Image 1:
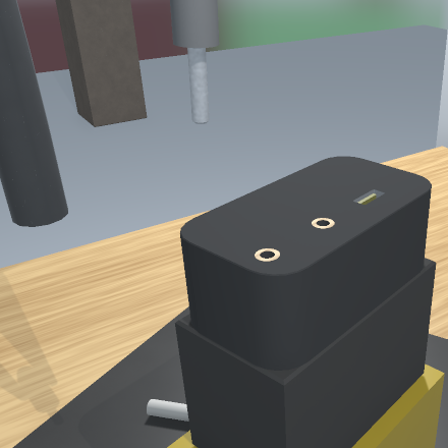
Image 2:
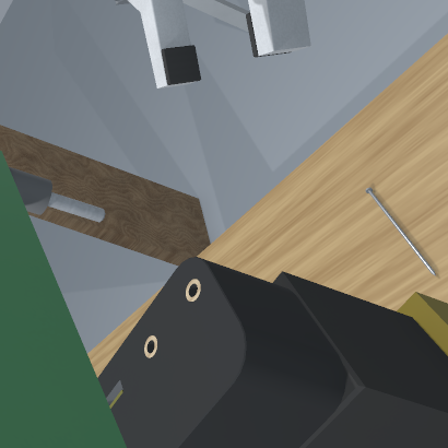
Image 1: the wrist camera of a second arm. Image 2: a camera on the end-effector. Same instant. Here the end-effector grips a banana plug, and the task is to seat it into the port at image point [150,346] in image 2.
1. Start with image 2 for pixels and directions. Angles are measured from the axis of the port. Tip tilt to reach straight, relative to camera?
2° away from the camera.
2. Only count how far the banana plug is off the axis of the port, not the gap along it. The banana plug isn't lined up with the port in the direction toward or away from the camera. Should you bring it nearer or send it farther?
Farther
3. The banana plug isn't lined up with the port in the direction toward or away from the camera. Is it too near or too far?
Too near
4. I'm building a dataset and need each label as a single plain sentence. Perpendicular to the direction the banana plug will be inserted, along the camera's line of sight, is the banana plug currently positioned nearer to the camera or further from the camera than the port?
It is positioned nearer to the camera.
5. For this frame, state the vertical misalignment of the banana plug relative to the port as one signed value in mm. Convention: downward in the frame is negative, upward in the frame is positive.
+32.8 mm
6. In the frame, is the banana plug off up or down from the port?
up
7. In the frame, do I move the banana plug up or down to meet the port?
down
